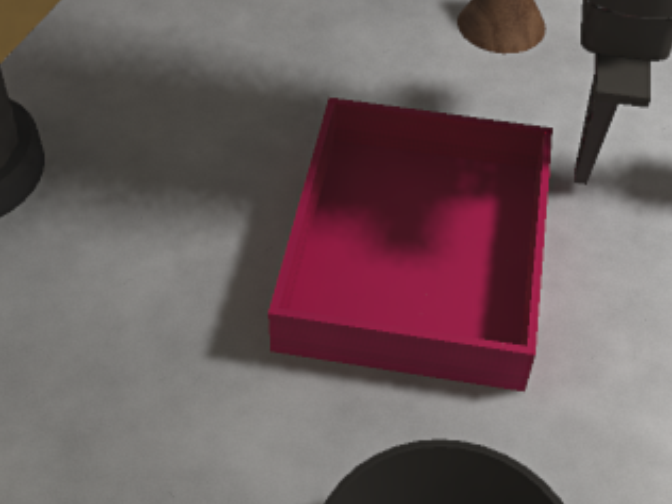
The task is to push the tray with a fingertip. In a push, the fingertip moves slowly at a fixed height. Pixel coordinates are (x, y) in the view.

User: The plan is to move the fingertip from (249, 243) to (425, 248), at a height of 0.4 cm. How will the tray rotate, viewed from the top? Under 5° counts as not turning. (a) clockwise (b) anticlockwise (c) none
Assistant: c
